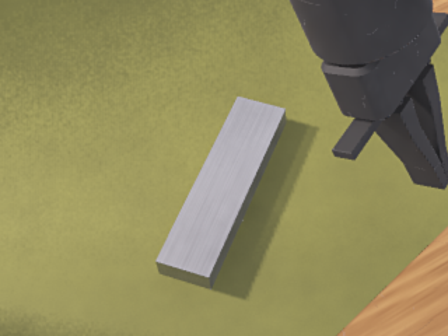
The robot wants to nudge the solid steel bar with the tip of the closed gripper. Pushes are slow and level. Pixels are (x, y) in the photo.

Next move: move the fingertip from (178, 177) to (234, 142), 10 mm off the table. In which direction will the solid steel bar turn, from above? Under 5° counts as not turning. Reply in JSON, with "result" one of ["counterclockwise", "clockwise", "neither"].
{"result": "clockwise"}

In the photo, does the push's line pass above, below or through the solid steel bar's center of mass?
Above it
